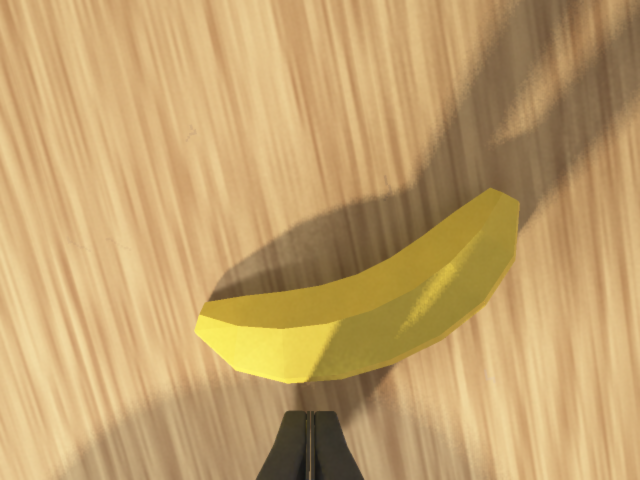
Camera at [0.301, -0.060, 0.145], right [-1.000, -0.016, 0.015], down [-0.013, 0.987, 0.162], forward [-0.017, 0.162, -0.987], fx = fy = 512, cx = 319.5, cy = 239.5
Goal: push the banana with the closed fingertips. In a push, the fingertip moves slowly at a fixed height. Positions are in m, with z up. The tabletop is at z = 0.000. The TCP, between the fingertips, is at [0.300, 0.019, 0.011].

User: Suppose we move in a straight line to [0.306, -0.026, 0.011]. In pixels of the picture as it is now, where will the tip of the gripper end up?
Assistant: [291, 283]

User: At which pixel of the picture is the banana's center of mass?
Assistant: [369, 306]

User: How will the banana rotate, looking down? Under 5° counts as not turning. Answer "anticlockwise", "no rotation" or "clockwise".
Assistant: clockwise

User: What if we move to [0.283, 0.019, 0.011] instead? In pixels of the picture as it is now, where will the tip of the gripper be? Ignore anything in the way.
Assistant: [371, 438]

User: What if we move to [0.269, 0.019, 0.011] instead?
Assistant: [421, 439]
